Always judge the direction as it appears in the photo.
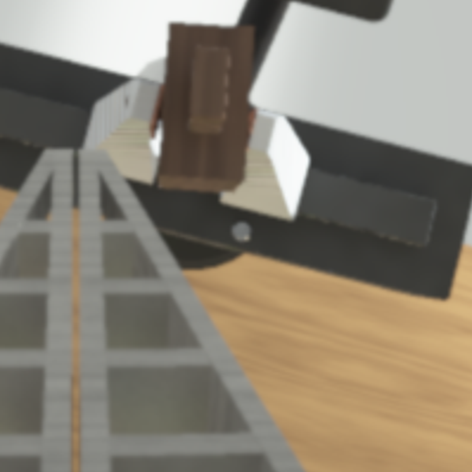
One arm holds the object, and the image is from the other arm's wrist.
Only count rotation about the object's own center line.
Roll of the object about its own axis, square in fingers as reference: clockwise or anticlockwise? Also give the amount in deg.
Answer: Anticlockwise, 11 degrees
